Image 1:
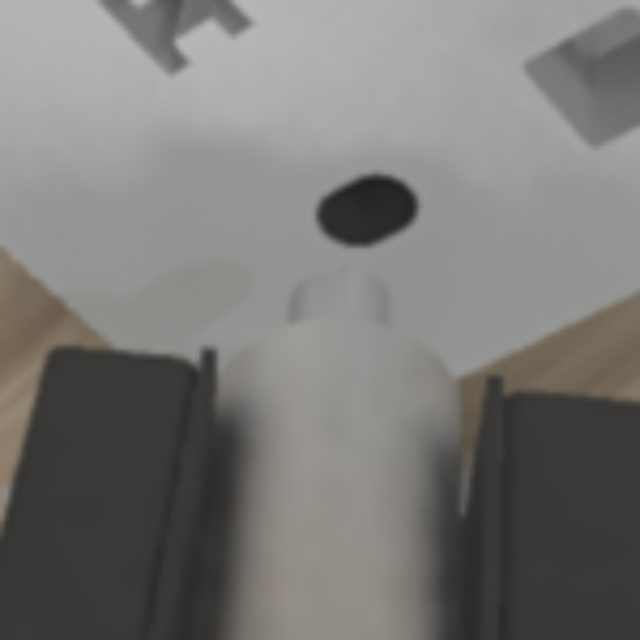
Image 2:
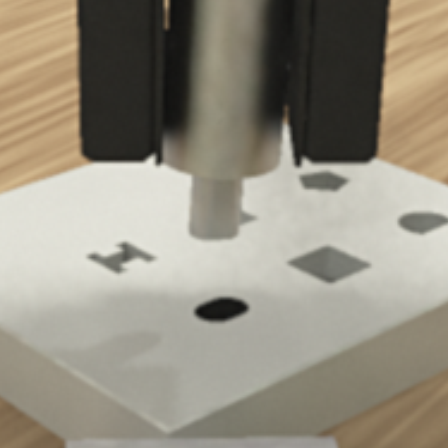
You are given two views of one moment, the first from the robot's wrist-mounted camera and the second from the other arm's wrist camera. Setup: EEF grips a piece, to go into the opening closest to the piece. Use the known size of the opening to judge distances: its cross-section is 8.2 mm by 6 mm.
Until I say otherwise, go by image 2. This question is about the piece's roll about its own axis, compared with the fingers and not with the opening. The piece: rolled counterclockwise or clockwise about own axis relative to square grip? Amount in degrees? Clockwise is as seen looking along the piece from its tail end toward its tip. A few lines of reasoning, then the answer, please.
Across its tip, its midline runs from (189, 235) to (237, 231)
Square in the fingers, that would run from (188, 232) to (239, 234)
So it's rolled about 17° counterclockwise
Answer: 17 degrees counterclockwise

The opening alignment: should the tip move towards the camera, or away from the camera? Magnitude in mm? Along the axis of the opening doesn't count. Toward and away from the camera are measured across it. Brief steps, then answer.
Image 2: tip at (213, 233), opening at (221, 309)
Image 1: tip at (340, 297), opening at (367, 211)
Let g be the gap along the axis, d the offset away from image 2's camera, and s the offset to the right in image 2
s ≈ -1.3 mm
In image 2 it looks 10.8 mm out along the axis: 0.88 g + 0.47 d = 10.8
In image 1 it looks 6.4 mm out along the axis: 0.65 g - 0.76 d + 0.01 s = 6.4
Solving: g = 11.5 mm, d = 1.4 mm
Answer: 1.4 mm towards

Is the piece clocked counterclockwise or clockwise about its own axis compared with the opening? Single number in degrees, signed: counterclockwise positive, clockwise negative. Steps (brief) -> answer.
Across its tip, its midline runs from (189, 235) to (237, 231)
Matched to the opening, that would run from (194, 239) to (232, 227)
So it's rolled about 25° clockwise
Answer: -25

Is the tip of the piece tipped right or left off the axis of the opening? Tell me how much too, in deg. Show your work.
Tip at (213, 233)
30 mm back along its center line: (229, 25)
If it were straight, that would be at (217, 28)
The difference has a component of 12.1 px right
At about 7.57 px/mm, that's 12.1 / 7.57 = 1.6 mm
Its tail end leans asin(1.6 / 30) = 3° that way, so its tip points left
Answer: 3 degrees left

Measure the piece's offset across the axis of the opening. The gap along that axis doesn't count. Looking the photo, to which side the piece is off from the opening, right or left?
Left

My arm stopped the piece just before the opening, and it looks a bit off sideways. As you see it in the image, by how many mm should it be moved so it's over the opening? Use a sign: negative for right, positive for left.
-1.3 mm

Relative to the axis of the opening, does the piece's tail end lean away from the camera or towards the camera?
away

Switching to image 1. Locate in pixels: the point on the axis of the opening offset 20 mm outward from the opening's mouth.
(346, 397)

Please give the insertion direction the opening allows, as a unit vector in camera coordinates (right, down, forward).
[0.06, -0.65, 0.76]

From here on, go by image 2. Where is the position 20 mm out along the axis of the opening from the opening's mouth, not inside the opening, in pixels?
(224, 181)

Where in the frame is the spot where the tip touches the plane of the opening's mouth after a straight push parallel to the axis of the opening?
(212, 304)

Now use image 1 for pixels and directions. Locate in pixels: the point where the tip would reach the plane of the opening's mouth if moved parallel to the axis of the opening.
(352, 195)
